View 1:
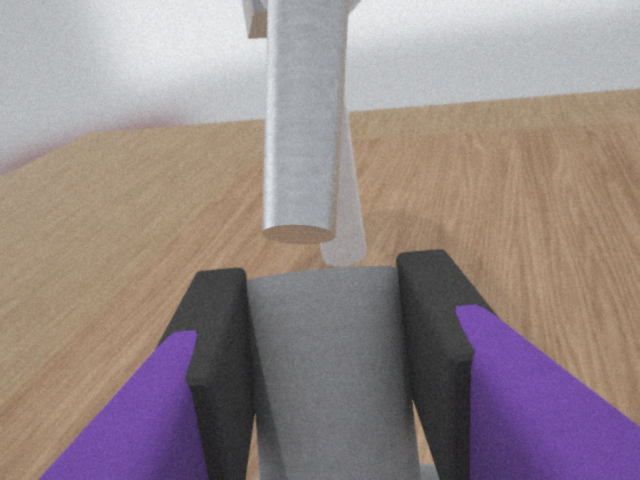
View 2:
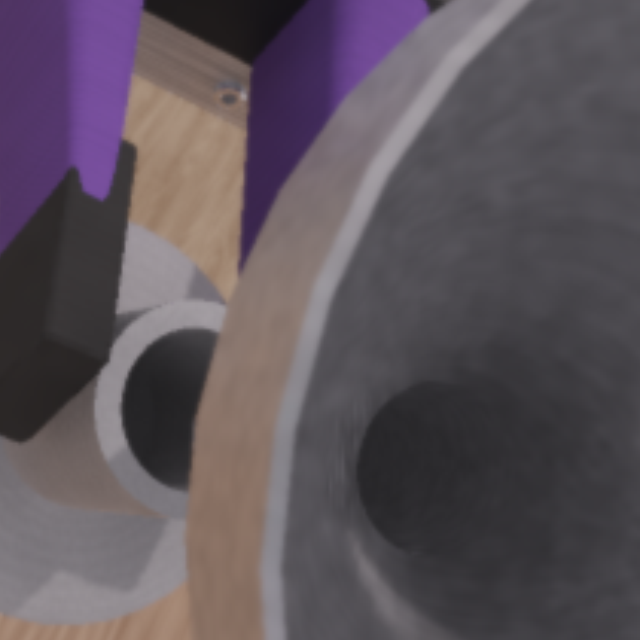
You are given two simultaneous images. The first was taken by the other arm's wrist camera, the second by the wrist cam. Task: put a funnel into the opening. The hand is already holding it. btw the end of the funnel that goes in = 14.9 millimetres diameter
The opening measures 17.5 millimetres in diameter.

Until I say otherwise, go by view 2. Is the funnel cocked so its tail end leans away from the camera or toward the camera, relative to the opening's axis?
Toward
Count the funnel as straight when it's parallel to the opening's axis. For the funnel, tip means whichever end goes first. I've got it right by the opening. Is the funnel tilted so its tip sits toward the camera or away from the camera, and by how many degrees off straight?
Tip away from the camera, 9°
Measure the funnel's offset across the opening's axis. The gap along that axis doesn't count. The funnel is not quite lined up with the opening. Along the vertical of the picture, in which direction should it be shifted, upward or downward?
Upward
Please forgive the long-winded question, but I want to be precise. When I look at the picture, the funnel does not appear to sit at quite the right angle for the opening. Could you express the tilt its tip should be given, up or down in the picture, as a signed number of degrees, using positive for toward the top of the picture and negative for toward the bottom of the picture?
-3°
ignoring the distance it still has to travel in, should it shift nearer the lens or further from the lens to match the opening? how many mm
nearer the lens, 2 mm
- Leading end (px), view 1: (298, 235)
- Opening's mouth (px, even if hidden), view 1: (321, 275)
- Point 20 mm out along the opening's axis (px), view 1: (310, 152)
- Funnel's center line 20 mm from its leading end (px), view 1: (303, 122)
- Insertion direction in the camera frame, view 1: [0.09, 0.98, -0.15]
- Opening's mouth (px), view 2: (197, 410)
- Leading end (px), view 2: (247, 436)
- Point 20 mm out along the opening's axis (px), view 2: (290, 405)
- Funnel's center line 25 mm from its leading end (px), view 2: (343, 453)
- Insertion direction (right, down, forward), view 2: [-0.41, 0.03, 0.91]
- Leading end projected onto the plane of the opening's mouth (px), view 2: (216, 437)
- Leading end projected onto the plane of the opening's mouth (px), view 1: (302, 278)
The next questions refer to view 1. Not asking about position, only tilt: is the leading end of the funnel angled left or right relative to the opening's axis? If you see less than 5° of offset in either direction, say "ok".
Left
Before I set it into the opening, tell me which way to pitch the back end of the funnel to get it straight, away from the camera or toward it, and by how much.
Toward the camera by 6°
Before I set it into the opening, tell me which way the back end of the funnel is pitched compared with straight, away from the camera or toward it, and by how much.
Away from the camera by 6°
